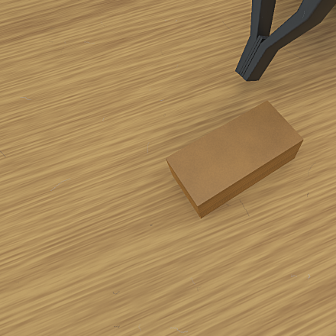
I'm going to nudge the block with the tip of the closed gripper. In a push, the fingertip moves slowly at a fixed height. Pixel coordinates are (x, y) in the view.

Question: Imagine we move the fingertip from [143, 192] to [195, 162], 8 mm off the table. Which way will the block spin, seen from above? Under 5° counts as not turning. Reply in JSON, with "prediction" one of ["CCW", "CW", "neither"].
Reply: {"prediction": "CW"}
